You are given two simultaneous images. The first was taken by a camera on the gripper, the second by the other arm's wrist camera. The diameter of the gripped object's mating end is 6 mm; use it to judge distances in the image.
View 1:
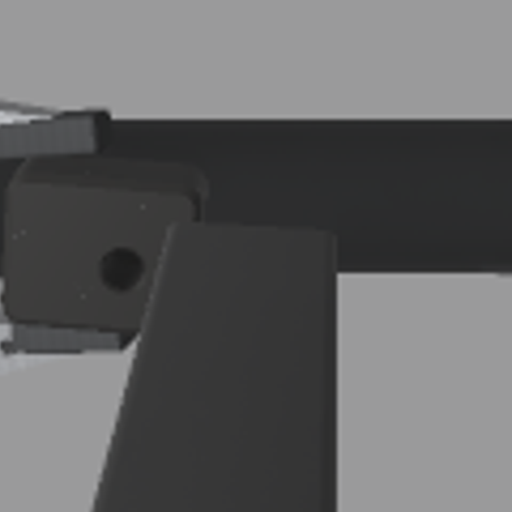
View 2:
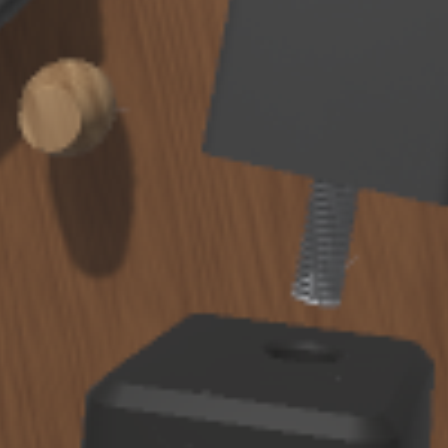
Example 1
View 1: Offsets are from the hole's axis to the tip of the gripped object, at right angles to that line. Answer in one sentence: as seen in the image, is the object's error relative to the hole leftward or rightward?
Its error is rightward.
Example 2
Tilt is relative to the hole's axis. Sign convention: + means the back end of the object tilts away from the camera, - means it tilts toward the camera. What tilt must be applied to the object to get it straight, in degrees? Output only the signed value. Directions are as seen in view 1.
-7
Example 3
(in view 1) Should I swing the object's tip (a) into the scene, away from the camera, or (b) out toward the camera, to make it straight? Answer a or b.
a
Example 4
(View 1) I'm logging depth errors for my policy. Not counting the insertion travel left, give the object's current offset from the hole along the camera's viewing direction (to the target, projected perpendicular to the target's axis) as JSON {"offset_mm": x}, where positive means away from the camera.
{"offset_mm": -5.5}
